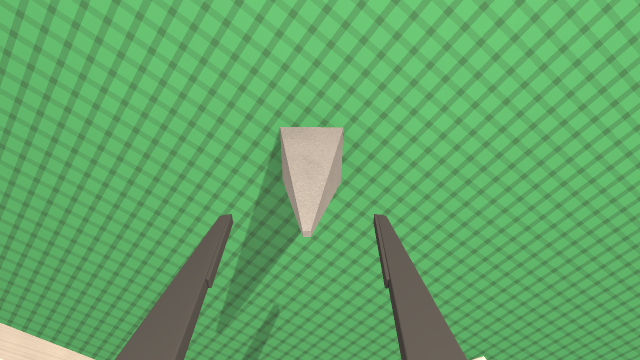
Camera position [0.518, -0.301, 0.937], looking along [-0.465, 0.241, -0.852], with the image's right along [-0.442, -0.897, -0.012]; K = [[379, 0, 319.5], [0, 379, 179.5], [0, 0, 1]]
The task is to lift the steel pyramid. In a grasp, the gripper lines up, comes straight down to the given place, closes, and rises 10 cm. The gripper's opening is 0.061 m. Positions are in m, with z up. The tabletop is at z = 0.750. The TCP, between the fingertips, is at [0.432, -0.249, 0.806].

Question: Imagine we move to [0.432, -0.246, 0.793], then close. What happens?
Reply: It's held firmly, and lifts cleanly.

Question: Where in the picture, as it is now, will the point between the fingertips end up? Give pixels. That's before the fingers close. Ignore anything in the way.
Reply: [298, 203]
